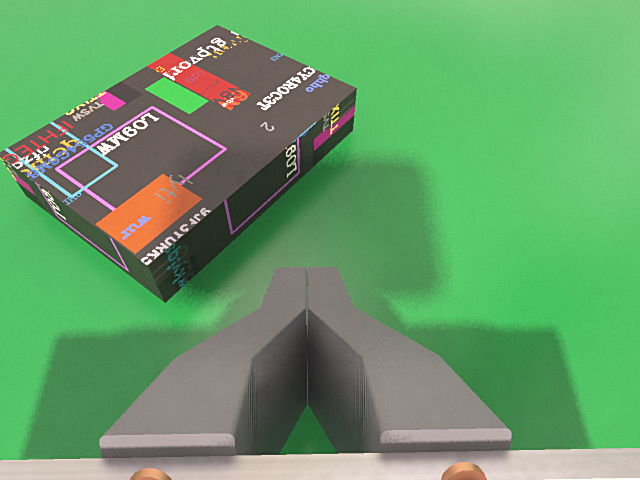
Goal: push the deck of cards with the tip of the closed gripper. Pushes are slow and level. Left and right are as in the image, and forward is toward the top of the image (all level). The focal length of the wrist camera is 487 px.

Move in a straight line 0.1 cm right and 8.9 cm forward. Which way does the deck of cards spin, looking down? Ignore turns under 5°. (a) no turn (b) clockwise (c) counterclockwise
c

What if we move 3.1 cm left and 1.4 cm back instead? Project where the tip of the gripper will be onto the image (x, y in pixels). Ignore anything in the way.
(175, 362)
